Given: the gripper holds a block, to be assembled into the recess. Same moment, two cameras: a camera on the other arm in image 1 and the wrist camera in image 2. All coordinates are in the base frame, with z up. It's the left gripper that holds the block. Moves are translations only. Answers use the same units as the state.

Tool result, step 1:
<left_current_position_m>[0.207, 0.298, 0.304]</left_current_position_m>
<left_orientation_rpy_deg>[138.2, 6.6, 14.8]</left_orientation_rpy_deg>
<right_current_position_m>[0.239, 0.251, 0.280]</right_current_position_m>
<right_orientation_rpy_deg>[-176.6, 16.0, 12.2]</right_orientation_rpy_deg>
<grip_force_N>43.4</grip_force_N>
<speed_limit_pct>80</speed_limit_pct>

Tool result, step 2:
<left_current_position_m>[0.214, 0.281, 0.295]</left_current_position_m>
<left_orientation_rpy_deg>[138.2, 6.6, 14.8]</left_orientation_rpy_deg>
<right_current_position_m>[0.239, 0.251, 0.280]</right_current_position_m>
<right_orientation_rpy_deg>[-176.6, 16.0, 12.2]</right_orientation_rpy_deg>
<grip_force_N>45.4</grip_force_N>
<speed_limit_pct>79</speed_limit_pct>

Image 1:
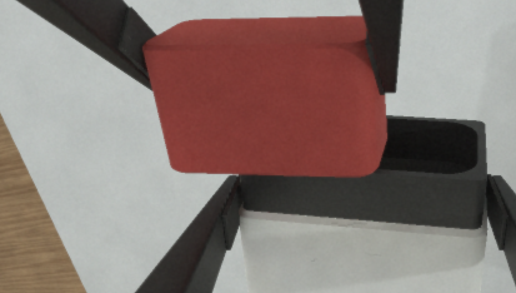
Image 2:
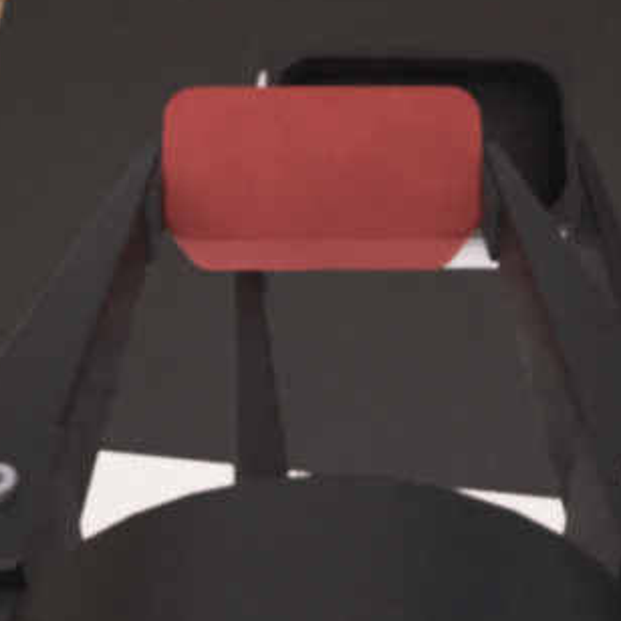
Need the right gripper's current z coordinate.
0.280 m

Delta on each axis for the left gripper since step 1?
[0.007, -0.017, -0.009]
